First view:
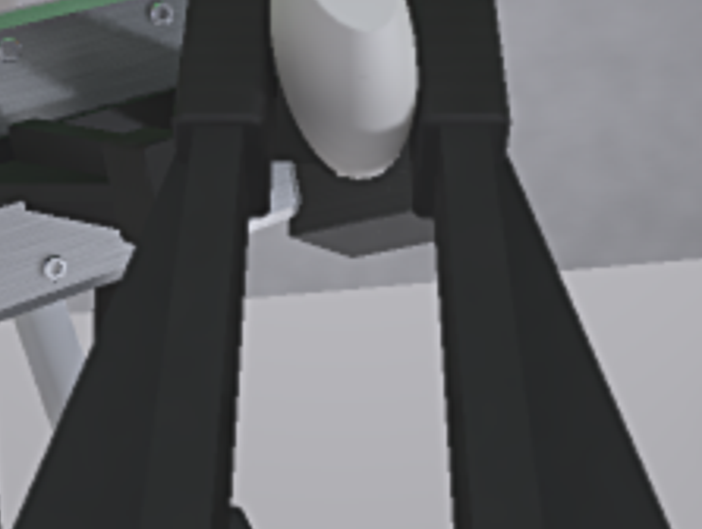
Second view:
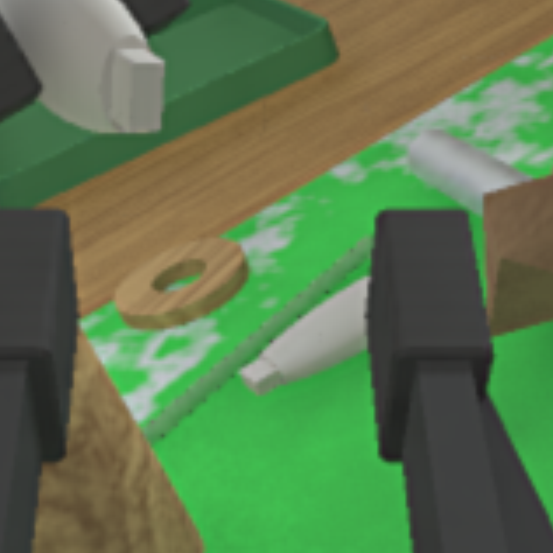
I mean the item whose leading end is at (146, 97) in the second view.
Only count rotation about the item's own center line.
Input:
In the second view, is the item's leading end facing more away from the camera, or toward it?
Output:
Toward
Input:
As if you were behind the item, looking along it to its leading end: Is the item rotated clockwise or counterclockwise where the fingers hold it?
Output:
Counterclockwise
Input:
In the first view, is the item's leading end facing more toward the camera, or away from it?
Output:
Away
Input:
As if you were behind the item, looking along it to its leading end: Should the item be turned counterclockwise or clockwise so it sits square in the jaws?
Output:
Clockwise
